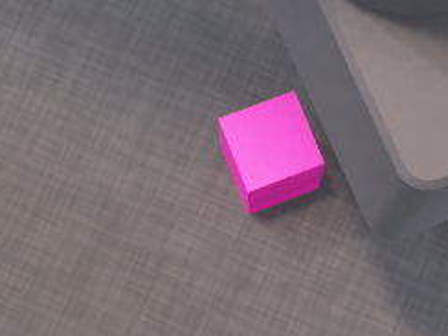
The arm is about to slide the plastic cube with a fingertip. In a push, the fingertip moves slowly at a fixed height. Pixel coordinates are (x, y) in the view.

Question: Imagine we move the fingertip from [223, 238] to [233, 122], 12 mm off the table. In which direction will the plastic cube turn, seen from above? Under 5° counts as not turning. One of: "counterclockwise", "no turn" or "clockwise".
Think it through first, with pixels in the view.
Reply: In the view, it goes mostly up.
The center of mass is at [270, 155].
The push's line passes left of the center of mass.
Pushing up, left of the center of mass, turns it clockwise.
Answer: clockwise
